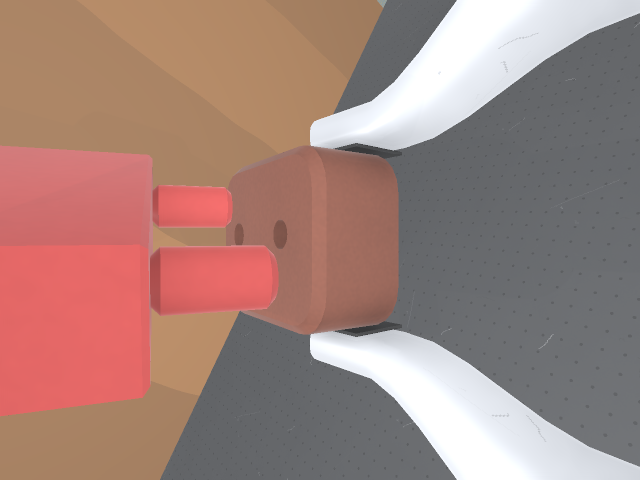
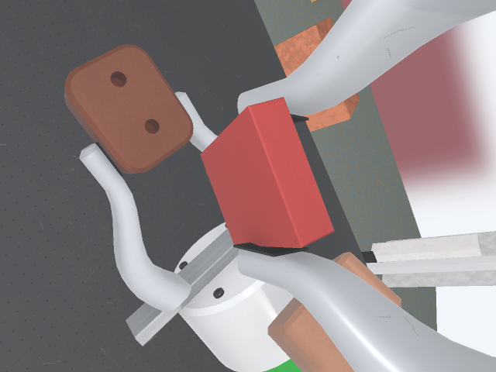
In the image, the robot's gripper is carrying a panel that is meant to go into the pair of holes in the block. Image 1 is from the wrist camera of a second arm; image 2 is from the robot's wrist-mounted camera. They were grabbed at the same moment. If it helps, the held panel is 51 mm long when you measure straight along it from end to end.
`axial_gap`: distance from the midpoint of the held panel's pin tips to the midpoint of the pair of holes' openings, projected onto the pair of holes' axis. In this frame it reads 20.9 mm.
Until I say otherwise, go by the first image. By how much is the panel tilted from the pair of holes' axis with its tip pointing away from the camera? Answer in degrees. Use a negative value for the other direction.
-12
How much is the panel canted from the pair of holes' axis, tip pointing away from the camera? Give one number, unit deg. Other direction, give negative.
-12
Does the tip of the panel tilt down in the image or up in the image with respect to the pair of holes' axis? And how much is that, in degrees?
Up, 1°
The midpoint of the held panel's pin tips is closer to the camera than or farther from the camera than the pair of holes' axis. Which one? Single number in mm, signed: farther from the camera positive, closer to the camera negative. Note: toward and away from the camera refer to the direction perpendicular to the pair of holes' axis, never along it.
-43
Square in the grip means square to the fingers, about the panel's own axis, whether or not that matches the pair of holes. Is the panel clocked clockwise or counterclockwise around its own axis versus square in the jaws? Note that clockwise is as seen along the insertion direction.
Counterclockwise
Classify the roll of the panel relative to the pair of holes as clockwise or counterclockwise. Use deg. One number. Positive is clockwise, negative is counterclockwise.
19
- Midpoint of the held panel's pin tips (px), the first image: (246, 234)
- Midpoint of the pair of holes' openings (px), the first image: (257, 234)
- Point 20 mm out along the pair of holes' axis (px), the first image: (155, 234)
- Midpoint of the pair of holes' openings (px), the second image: (135, 103)
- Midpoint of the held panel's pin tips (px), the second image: (221, 198)
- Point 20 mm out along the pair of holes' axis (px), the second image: (148, 90)
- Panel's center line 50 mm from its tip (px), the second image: (291, 170)
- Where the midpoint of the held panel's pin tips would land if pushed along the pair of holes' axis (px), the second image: (200, 195)
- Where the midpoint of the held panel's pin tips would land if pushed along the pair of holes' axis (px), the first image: (407, 235)
